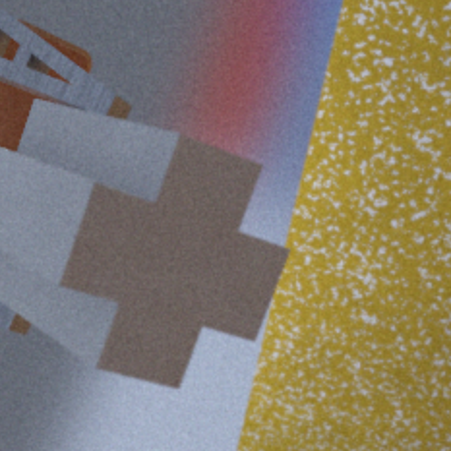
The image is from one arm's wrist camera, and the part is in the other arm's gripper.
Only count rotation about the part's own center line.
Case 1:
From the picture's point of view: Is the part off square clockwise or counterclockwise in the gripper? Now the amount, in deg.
Counterclockwise, 6 degrees
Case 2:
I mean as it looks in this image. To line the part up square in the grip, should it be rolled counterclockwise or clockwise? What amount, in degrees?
Clockwise, 6 degrees
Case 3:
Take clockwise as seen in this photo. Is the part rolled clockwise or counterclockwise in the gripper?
Counterclockwise
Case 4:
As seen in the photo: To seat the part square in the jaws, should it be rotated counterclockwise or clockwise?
Clockwise
